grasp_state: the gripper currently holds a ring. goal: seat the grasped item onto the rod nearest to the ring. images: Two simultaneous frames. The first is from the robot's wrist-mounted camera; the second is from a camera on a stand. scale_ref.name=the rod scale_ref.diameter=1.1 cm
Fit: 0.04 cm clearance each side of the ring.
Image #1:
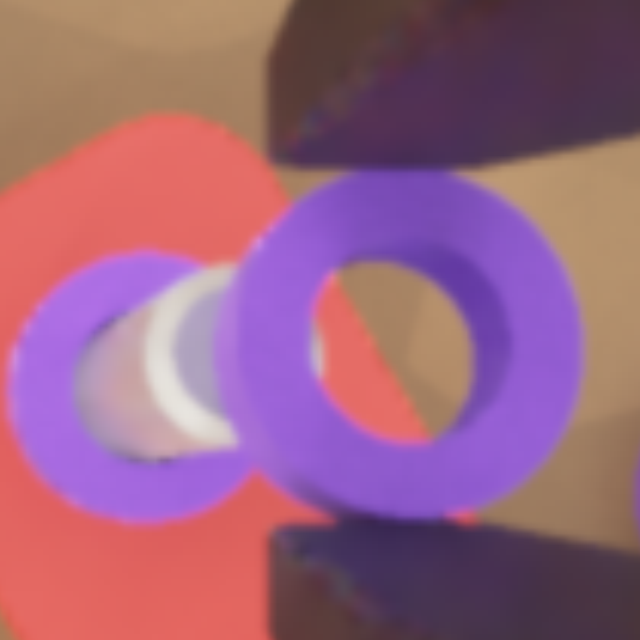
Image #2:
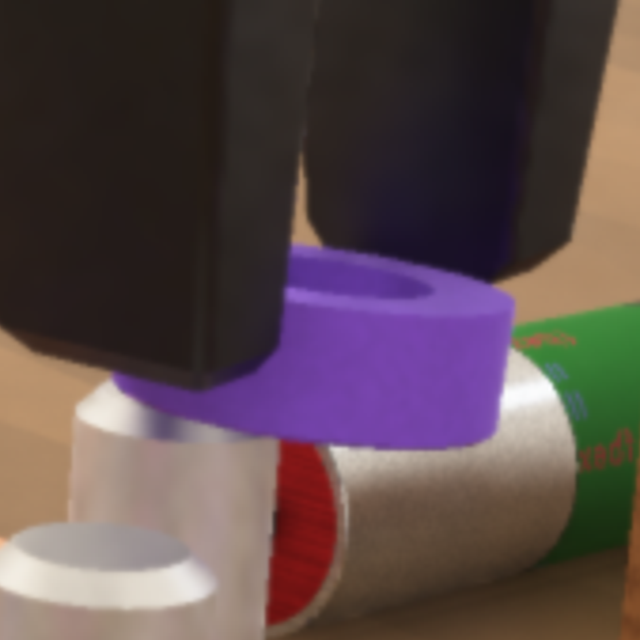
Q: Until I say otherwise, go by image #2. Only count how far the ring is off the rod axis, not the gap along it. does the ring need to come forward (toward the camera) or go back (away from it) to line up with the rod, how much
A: back, 5 mm
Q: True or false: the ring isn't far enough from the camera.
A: True
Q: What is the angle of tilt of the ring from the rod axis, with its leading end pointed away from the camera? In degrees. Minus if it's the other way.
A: -4
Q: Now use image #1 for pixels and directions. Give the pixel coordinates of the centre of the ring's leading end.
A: [378, 358]
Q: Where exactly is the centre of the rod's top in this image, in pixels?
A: [239, 353]
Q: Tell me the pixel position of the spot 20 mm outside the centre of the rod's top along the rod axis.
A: [319, 324]
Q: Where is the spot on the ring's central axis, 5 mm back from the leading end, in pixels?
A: [401, 345]
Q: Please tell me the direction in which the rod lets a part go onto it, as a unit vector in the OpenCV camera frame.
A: [-0.14, 0.08, 0.99]
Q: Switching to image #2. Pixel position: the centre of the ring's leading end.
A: [303, 407]
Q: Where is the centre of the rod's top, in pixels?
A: [180, 392]
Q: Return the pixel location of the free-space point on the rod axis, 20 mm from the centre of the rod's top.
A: [208, 20]
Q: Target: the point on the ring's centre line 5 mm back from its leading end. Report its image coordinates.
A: [316, 313]
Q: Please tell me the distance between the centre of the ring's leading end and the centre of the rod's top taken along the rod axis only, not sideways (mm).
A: 1
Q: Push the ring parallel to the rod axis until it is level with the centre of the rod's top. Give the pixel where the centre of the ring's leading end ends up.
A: [302, 425]
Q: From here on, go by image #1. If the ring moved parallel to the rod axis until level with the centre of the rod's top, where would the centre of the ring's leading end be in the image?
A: [374, 359]
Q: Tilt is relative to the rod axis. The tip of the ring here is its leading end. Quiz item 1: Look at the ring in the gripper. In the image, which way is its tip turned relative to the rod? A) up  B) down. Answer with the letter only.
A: B
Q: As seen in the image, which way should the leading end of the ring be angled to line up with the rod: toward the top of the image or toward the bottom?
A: top
